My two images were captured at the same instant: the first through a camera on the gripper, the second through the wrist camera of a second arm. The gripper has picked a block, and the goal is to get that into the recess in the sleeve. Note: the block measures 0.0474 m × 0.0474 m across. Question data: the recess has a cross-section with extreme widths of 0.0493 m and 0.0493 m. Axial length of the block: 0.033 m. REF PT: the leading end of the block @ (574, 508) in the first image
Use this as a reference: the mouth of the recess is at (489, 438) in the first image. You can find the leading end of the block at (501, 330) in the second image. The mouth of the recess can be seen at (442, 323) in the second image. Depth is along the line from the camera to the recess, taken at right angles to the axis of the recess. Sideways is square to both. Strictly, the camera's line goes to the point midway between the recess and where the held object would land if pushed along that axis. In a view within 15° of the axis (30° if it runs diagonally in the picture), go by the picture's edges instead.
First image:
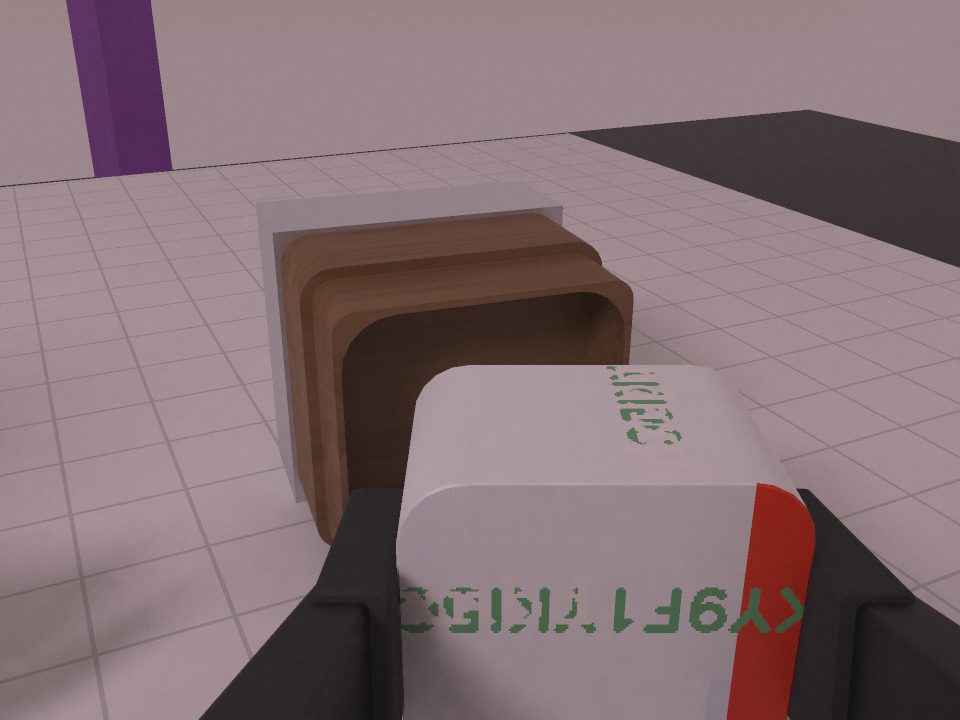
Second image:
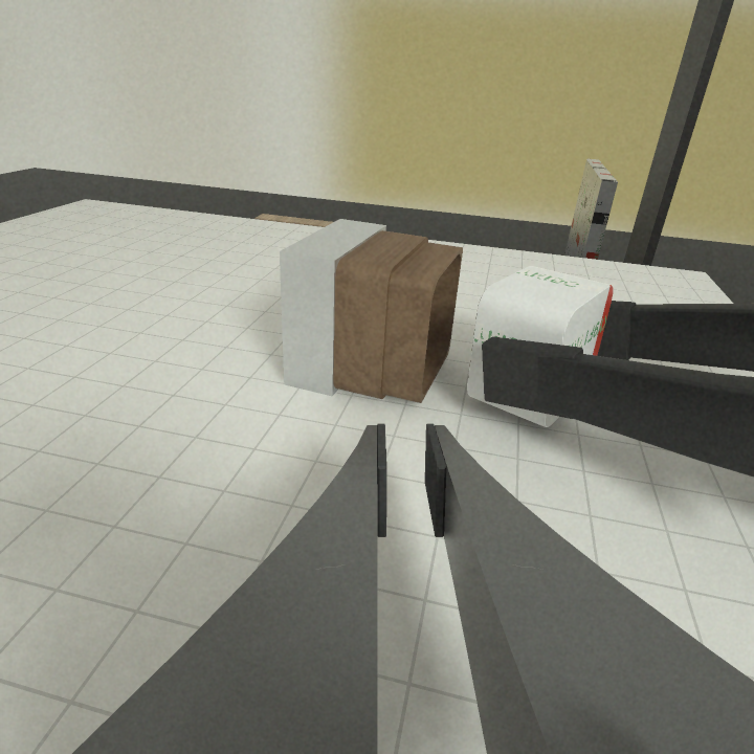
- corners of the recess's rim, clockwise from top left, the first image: (338, 321), (628, 285), (610, 532), (354, 586)
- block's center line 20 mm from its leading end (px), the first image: (587, 589)
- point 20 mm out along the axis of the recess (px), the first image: (534, 498)
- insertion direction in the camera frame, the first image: [-0.34, -0.39, 0.86]
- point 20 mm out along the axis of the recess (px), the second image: (490, 332)
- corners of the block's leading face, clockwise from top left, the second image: (479, 289), (537, 261), (518, 362), (464, 402)
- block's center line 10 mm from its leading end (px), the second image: (523, 337)
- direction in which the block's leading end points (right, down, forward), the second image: [-0.77, -0.33, 0.54]
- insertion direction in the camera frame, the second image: [-0.94, -0.21, 0.27]
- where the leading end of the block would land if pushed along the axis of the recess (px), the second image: (445, 320)
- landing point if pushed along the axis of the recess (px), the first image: (516, 437)

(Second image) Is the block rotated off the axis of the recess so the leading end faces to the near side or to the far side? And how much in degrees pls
19° to the far side

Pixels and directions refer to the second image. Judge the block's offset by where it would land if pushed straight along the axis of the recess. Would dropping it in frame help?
Yes

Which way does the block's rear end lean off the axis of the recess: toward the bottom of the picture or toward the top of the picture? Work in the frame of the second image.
down

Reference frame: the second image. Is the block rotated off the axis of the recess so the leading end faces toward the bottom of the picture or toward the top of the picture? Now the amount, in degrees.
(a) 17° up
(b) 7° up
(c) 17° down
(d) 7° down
b

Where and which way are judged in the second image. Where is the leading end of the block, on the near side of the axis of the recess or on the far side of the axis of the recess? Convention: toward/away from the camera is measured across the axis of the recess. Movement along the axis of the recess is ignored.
far side

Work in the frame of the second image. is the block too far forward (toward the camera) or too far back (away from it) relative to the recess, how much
too far back, 4.8 mm
